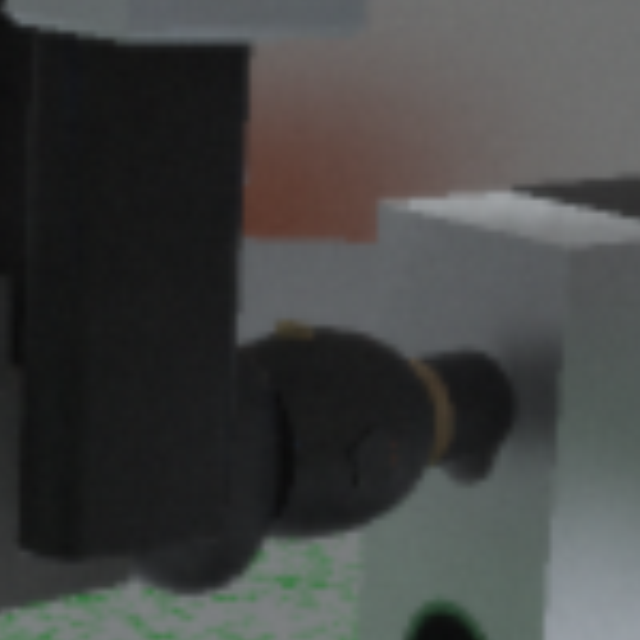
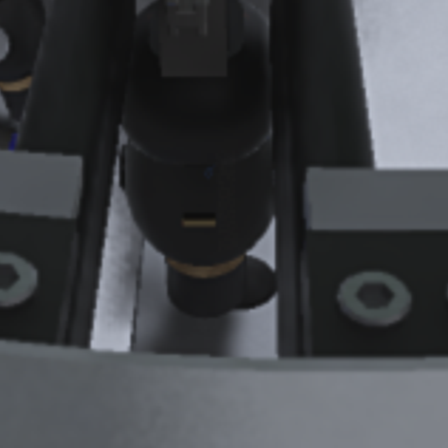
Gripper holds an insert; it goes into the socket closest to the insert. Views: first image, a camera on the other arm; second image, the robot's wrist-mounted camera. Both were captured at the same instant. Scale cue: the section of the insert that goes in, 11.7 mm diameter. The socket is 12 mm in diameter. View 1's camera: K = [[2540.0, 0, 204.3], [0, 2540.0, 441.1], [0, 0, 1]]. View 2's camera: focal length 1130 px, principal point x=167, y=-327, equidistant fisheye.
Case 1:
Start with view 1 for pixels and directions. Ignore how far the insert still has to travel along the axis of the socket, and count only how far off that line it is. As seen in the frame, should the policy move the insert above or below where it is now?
Below

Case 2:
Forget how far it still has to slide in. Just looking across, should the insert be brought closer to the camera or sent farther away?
farther away

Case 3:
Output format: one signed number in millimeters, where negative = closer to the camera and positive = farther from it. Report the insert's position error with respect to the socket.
-6.2

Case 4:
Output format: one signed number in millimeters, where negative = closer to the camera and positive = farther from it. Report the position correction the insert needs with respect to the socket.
6.2

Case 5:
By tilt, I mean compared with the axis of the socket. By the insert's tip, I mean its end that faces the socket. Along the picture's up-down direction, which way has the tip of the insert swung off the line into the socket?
Upward

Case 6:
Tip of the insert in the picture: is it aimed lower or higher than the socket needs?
higher

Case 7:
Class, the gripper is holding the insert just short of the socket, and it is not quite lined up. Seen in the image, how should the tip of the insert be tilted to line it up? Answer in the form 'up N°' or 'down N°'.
down 2°

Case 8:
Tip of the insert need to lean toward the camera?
Yes
